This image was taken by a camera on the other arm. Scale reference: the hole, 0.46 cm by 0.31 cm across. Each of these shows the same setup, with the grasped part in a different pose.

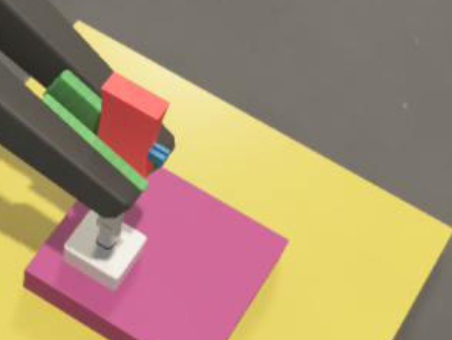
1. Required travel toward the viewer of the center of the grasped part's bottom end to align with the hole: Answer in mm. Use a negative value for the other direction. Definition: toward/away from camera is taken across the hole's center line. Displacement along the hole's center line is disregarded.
0.0
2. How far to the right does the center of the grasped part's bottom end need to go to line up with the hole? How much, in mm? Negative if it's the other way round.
0.0
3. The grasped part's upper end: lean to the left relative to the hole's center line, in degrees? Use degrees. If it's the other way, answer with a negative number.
0
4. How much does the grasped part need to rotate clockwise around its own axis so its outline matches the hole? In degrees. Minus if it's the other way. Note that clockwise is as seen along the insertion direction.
0
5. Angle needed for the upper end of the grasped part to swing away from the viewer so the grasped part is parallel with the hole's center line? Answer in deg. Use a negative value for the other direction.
0
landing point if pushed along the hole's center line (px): (105, 241)
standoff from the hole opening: 0.2 mm

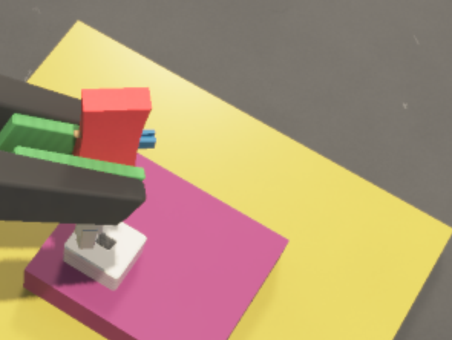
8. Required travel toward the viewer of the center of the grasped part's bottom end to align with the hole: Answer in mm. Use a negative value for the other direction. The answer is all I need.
-5.2
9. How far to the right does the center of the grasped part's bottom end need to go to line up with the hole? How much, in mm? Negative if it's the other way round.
4.2
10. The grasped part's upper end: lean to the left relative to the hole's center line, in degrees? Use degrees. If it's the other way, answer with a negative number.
-1
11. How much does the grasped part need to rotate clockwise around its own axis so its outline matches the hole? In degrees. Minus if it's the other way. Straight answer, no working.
38
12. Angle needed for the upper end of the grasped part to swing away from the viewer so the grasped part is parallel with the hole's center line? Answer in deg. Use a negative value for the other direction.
1
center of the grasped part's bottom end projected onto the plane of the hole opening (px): (83, 257)
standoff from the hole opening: 6.8 mm

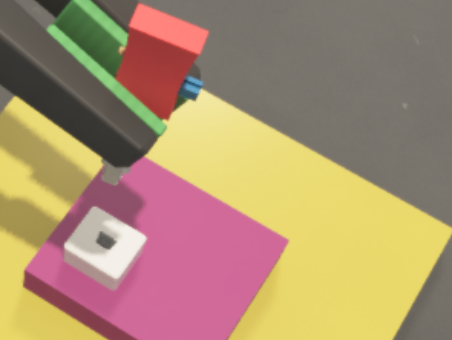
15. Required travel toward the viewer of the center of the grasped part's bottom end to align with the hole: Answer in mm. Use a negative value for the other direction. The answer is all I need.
1.5
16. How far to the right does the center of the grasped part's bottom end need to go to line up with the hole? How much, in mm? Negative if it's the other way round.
1.6
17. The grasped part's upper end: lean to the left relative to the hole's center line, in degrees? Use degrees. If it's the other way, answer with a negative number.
-5
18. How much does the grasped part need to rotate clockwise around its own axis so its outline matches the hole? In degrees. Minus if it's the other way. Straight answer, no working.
12
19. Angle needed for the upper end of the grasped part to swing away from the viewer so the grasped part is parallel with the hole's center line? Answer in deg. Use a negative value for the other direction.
6
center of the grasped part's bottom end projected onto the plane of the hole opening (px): (99, 234)
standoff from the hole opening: 24.8 mm

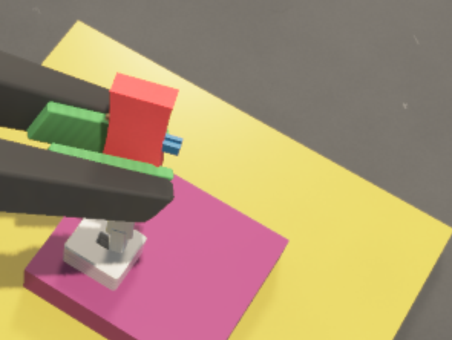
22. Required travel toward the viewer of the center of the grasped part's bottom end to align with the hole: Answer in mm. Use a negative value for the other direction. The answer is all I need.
-1.3
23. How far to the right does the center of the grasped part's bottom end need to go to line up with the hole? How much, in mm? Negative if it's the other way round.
-2.8
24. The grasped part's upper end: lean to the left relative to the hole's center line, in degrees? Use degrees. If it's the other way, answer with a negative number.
1
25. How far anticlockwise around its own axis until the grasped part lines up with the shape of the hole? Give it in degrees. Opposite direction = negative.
-15
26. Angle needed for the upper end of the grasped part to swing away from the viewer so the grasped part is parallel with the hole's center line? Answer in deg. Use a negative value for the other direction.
-2
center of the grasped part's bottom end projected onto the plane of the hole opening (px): (116, 248)
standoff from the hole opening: 0.8 mm

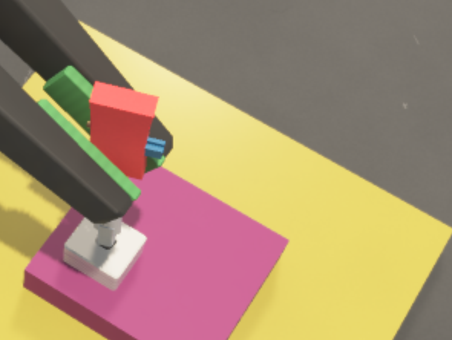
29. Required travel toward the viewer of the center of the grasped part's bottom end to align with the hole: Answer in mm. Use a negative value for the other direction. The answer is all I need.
0.0
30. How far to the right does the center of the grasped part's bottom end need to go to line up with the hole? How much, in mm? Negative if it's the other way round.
0.0
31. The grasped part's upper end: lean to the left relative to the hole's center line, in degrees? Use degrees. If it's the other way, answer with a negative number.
2
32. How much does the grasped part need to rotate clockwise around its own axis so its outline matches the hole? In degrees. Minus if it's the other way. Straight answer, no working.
18
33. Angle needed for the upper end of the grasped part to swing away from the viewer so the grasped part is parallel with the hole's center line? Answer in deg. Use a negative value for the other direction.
1
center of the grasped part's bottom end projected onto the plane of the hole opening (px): (105, 241)
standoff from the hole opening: 0.2 mm

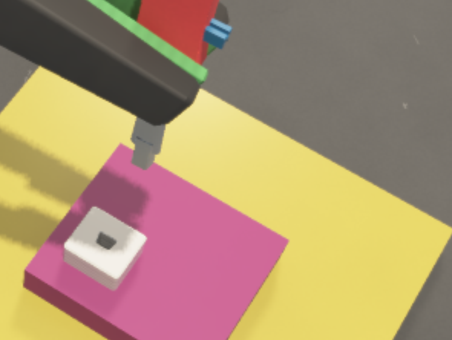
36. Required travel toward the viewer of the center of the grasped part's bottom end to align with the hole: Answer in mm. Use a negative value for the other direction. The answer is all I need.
-4.0
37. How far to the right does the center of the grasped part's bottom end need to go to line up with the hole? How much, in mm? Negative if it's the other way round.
-3.7
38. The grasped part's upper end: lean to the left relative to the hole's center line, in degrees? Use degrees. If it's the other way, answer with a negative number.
0
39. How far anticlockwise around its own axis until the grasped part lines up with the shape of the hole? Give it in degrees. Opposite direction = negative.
-2
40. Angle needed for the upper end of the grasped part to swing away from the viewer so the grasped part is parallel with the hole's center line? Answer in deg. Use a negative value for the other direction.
0
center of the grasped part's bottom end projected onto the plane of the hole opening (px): (117, 260)
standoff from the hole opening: 41.7 mm

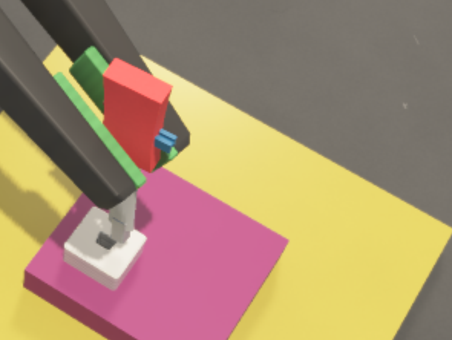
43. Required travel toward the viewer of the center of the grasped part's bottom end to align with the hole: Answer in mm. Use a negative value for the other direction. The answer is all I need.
-0.1
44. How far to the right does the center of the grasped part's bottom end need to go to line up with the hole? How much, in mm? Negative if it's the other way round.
-2.8
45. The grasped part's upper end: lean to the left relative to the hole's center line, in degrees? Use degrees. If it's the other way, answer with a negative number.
3
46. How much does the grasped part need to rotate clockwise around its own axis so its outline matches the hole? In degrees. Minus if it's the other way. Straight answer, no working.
2
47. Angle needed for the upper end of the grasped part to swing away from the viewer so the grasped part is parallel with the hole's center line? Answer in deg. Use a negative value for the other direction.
-1
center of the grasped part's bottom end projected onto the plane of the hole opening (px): (117, 244)
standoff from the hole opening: 3.6 mm

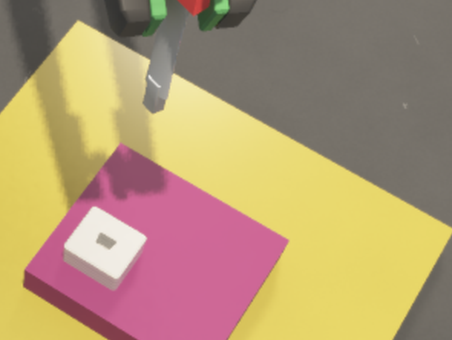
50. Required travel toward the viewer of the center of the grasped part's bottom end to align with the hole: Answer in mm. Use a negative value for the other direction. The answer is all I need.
8.3
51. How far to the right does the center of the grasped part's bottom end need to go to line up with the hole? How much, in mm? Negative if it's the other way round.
-3.4
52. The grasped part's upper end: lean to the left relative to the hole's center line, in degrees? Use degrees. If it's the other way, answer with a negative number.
0
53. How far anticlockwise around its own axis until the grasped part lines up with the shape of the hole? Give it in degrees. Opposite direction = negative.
19
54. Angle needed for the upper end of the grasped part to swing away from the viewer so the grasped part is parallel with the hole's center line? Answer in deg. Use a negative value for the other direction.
0
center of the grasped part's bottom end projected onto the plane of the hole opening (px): (127, 213)
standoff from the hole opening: 42.9 mm
